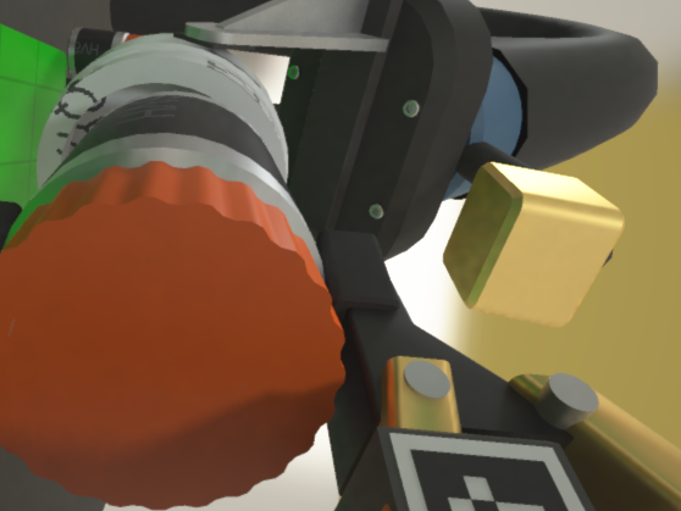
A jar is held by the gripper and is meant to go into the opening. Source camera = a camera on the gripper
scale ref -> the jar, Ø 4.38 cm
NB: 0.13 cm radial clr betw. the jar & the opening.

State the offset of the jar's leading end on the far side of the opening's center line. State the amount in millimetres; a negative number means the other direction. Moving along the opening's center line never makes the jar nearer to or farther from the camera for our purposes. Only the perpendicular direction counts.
-1.9
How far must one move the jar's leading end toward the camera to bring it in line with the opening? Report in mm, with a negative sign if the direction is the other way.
-1.9
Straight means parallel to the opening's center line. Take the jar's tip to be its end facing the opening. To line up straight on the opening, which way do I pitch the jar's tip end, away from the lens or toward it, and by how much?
Toward the lens, 4°
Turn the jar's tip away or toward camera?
toward
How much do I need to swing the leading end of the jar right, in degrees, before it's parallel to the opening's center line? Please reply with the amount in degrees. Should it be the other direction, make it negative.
1
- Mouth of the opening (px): [160, 185]
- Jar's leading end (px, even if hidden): [174, 193]
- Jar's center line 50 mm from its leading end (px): [159, 326]
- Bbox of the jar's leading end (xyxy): [82, 100, 266, 273]
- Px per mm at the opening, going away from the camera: 4.0
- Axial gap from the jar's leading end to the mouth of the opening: 6.6 mm
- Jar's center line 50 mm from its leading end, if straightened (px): [143, 346]
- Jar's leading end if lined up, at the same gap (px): [157, 197]
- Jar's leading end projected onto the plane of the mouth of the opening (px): [176, 181]
